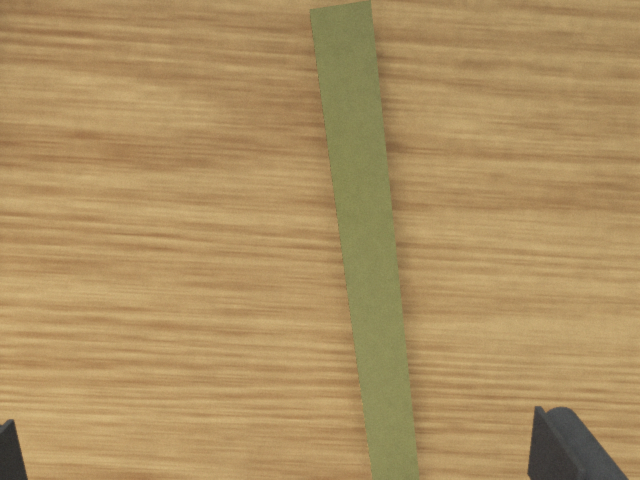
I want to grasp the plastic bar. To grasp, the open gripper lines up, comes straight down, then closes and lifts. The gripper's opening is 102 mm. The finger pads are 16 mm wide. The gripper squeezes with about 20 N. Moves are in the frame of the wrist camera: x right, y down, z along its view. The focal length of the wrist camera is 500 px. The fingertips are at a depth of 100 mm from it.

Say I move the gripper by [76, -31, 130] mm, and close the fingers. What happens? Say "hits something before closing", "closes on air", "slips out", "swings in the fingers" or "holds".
hits something before closing

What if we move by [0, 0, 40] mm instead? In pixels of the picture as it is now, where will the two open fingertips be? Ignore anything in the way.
[107, 392] and [470, 383]

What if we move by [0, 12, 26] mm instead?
[84, 457] and [486, 447]

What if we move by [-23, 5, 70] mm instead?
[78, 379] and [377, 372]
